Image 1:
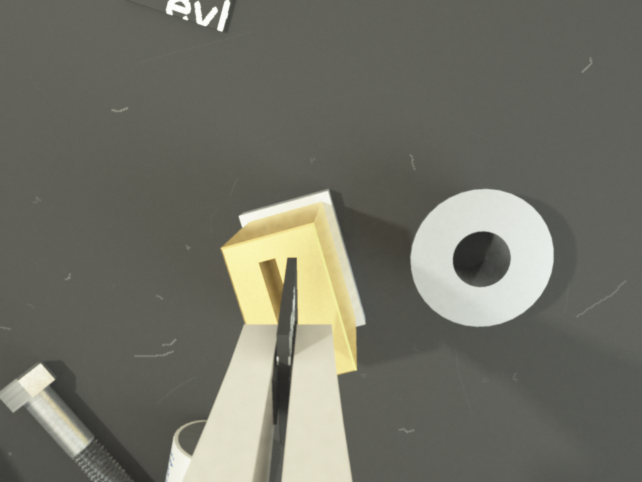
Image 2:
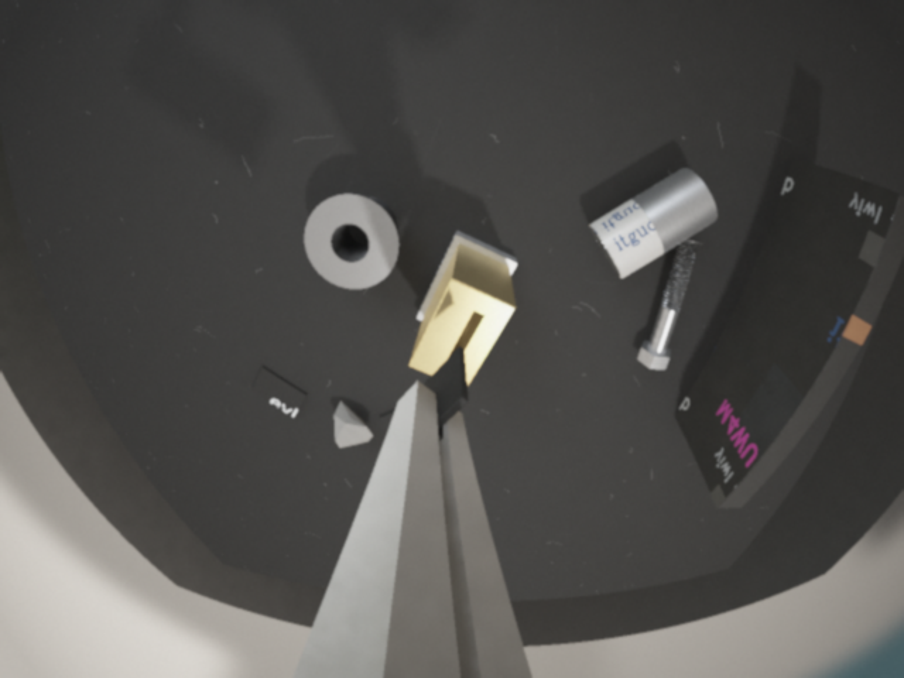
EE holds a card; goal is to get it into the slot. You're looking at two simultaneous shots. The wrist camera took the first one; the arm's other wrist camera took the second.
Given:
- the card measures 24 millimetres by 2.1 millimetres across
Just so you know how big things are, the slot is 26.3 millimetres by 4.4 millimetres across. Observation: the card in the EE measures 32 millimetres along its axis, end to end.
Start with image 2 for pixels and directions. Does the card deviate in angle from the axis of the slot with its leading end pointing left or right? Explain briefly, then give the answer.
Leading end at (437, 373)
10 mm back along its center line: (436, 388)
If it were straight, that would be at (433, 392)
The difference has a component of 1.8 px right
At about 3.34 px/mm, that's 1.8 / 3.34 = 0.5 mm
Its tail end leans asin(0.5 / 10) = 3° that way, so its leading end points left
Answer: left

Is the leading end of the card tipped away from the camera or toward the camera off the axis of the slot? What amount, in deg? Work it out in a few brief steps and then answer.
If it were straight, the card would be seen about 37° from end-on
It's seen about 27° from end-on
Its tail end leans 37 - 27 = 10° toward the camera, so its leading end points away from the camera
Answer: away, 10 degrees

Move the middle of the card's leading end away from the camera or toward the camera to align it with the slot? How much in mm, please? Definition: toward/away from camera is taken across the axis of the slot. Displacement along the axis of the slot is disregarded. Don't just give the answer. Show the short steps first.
Image 2: leading end at (437, 373), slot at (463, 342)
Image 1: leading end at (293, 307), slot at (282, 310)
Let g be the gap along the axis, d the offset away from image 2's camera, and s the offset to the right in image 2
s ≈ -7.1 mm
In image 2 it looks 10.7 mm out along the axis: 0.53 g + 0.85 d + 0.04 s = 10.7
In image 1 it looks -1.3 mm out along the axis: 0.33 g - 0.55 d + 0.77 s = -1.3
Solving: g = 16.8 mm, d = 2.5 mm
Answer: toward, 2.5 mm

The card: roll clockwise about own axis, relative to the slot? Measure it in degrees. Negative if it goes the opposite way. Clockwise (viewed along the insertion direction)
16
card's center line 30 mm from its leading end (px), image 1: (285, 391)
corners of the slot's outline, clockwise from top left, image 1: (258, 262), (275, 257), (305, 356), (288, 360)
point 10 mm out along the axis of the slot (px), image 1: (277, 323)
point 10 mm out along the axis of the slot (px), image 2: (461, 358)
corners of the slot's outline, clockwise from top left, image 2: (473, 310), (485, 315), (453, 371), (442, 367)
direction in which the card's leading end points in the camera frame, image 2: [0.00, -0.37, 0.93]
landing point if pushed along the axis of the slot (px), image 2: (442, 345)
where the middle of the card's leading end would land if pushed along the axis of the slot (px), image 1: (299, 286)
